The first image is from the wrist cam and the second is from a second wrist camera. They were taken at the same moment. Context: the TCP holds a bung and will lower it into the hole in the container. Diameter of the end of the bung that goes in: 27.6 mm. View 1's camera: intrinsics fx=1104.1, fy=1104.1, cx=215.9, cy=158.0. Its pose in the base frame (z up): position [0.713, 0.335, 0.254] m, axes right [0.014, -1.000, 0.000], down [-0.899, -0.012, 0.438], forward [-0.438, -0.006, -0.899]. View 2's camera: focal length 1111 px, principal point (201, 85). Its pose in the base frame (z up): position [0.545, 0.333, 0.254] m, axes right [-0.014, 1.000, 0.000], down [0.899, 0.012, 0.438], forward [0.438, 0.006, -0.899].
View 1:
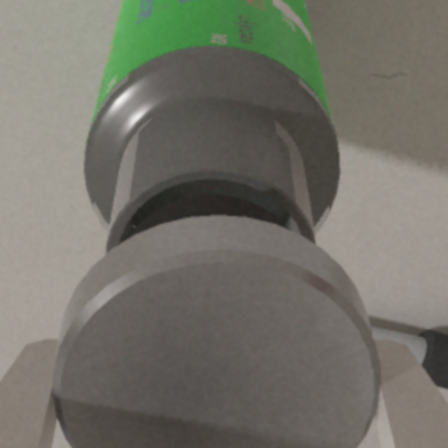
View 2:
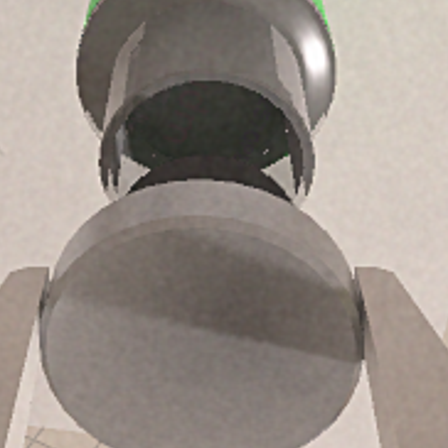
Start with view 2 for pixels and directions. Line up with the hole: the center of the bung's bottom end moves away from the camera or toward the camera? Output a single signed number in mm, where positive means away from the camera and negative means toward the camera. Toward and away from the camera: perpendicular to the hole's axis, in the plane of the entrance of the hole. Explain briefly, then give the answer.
View 2: leading end at (207, 235), hole at (206, 166)
View 1: leading end at (210, 277), hole at (211, 263)
Let g be the gap along the axis, d the offset away from view 2's camera, and s the offset to the right in view 2
s ≈ 0.0 mm
In view 2 it looks 9.6 mm out along the axis: 0.5 g + 0.86 d = 9.6
In view 1 it looks 1.9 mm out along the axis: 0.52 g - 0.85 d + 0.02 s = 1.9
Solving: g = 11.2 mm, d = 4.6 mm
Answer: -4.6
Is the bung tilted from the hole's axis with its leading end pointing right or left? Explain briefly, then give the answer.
Leading end at (207, 235)
20 mm back along its center line: (202, 326)
If it were straight, that would be at (208, 326)
The difference has a component of 5.9 px left
At about 8.16 px/mm, that's 5.9 / 8.16 = 0.7 mm
Its back end leans asin(0.7 / 20) = 2° that way, so its leading end points right
Answer: Right
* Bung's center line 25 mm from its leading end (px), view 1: (217, 391)
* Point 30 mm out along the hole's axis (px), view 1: (210, 390)
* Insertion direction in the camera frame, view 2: [0.00, -0.44, 0.90]
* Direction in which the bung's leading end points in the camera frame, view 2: [0.04, -0.44, 0.90]
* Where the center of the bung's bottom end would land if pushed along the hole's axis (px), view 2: (207, 193)
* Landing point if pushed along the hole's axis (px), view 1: (211, 236)
